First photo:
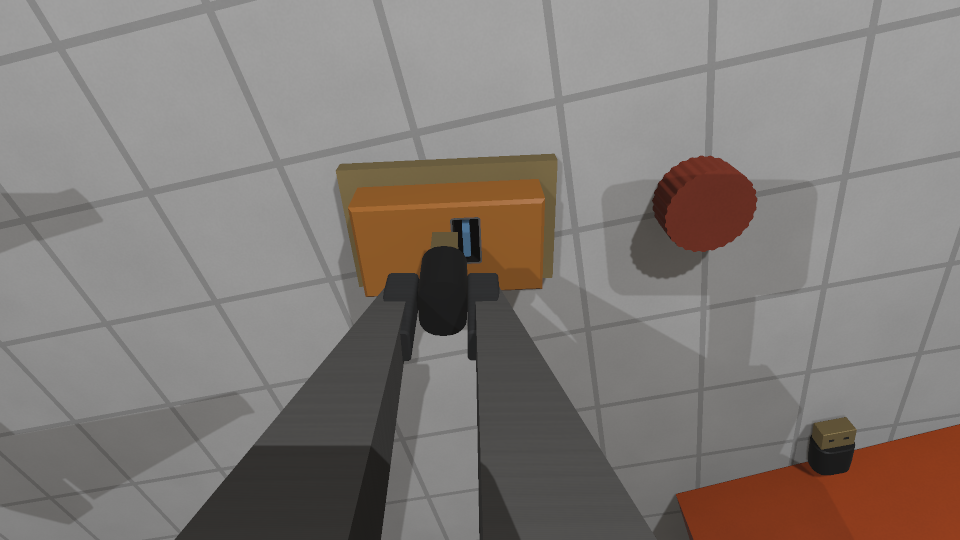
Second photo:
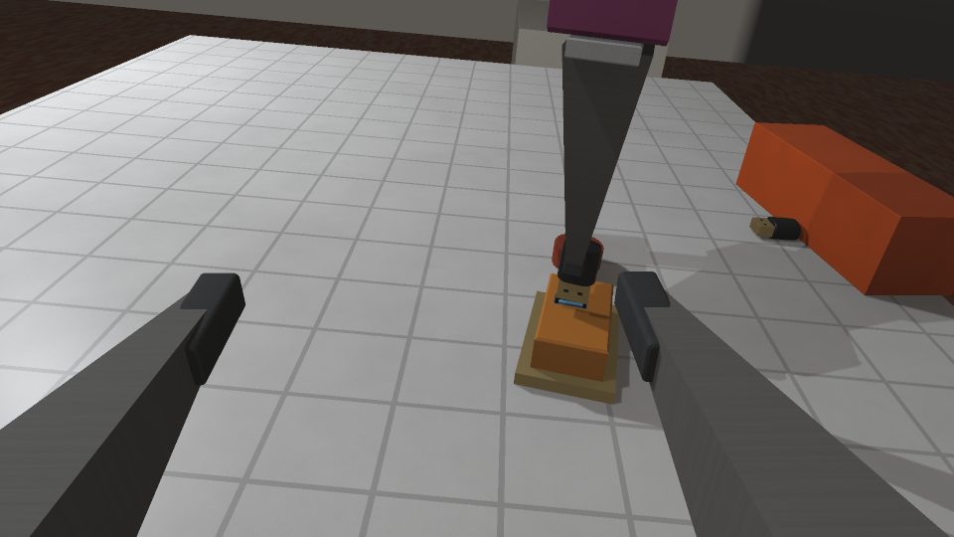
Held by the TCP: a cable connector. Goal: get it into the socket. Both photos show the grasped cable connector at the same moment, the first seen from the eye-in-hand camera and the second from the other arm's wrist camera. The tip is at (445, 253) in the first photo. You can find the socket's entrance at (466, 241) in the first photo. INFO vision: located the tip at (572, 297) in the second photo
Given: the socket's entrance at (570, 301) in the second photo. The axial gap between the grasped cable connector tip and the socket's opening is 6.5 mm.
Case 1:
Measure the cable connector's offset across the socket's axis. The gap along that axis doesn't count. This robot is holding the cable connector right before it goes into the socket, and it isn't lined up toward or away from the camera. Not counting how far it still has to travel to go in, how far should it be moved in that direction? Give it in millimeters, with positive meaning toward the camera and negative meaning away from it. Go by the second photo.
-6.4 mm
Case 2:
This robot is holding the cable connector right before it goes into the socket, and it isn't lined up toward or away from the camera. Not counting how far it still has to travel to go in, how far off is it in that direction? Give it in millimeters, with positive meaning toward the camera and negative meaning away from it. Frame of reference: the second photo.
+6.4 mm
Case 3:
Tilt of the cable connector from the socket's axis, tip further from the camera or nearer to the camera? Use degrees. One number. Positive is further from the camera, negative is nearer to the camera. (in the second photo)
0
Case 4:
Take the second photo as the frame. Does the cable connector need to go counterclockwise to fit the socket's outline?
Yes
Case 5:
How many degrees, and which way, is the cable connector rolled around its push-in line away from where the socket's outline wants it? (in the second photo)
3° clockwise.
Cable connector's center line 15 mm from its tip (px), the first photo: (444, 280)
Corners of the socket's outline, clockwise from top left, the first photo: (451, 220), (478, 218), (480, 261), (455, 262)
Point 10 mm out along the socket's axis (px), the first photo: (466, 257)
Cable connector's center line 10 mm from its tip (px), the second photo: (575, 279)
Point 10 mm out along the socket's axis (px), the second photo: (574, 284)
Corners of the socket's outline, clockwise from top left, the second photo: (556, 294), (587, 299), (585, 308), (554, 302)
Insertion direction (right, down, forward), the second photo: [-0.08, 0.86, 0.51]
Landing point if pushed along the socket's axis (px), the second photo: (570, 308)
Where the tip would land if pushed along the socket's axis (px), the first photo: (446, 243)
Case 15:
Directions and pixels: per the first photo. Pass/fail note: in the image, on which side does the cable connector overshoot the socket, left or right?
Left
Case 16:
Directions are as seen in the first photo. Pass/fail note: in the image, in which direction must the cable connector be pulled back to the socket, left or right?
Right
